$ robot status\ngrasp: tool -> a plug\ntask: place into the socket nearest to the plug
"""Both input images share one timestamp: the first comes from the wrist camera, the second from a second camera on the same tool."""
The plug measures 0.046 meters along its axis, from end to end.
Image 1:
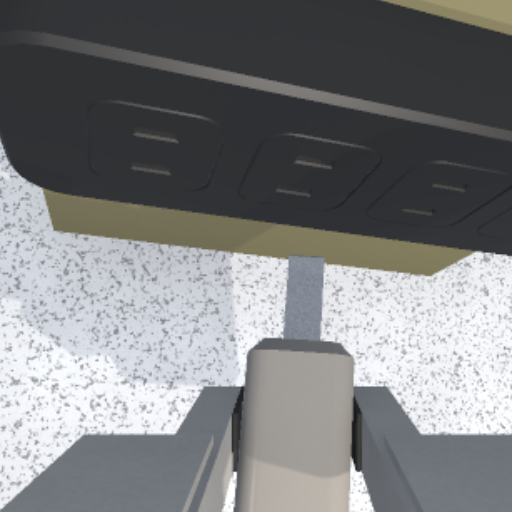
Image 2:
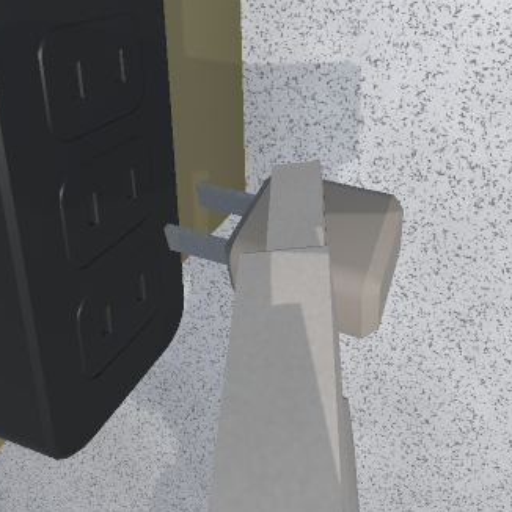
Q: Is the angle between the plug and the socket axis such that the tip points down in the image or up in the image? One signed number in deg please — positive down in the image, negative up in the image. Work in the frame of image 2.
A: -2
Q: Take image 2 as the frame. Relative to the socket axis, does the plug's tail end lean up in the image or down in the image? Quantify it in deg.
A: 2° down
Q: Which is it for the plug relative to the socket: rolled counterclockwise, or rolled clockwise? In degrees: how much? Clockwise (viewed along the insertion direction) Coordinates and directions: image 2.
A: 17° counterclockwise
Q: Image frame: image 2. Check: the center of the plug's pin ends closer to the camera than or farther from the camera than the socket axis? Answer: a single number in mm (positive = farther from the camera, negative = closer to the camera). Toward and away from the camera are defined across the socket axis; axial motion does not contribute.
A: -1
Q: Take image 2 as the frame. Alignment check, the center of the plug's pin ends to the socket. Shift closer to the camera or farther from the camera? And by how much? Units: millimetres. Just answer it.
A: 1 mm farther
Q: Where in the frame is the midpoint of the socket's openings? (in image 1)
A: (305, 177)
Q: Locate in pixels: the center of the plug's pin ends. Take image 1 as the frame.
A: (305, 268)
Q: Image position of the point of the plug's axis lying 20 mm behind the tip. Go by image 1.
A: (299, 374)
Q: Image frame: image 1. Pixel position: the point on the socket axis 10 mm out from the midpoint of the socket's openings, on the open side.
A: (304, 224)
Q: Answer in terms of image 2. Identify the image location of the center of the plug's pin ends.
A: (183, 214)
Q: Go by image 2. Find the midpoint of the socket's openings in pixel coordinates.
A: (112, 198)
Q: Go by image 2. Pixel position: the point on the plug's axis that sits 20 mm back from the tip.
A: (269, 235)
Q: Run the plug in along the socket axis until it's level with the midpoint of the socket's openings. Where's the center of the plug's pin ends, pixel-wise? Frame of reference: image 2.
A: (110, 199)
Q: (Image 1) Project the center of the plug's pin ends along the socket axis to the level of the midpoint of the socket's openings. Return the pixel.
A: (306, 175)
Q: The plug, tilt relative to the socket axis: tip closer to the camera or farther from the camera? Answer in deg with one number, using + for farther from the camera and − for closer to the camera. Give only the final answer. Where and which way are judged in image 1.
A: 1
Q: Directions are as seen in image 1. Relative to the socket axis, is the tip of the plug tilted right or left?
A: right
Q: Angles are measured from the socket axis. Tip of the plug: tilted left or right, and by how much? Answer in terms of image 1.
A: Right by 3°
